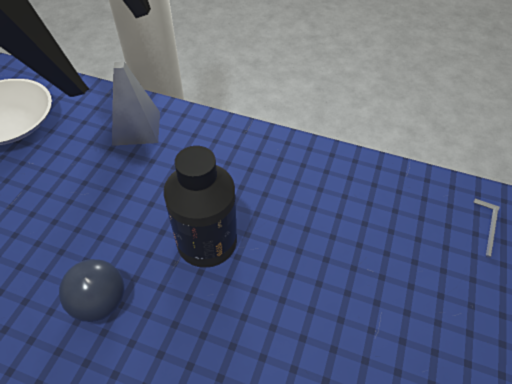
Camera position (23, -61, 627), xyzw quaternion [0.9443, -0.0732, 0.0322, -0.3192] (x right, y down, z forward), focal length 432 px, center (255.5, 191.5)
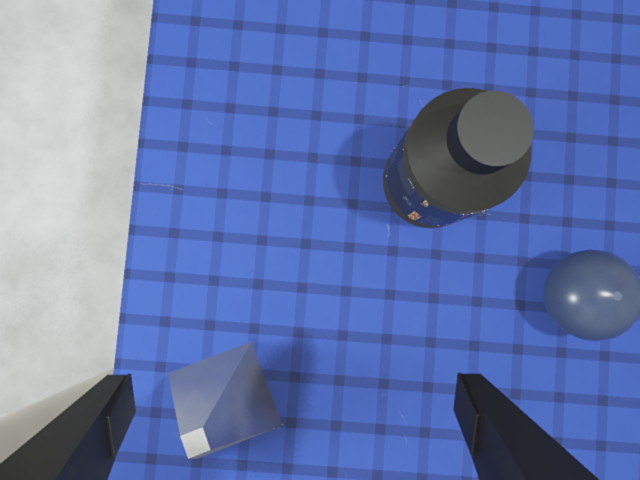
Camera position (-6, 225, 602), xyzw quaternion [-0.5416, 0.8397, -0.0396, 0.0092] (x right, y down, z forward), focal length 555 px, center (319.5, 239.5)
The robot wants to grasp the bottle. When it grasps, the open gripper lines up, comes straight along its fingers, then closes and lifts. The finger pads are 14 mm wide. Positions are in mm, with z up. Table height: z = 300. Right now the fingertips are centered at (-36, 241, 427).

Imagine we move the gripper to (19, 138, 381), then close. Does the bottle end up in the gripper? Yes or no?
Yes
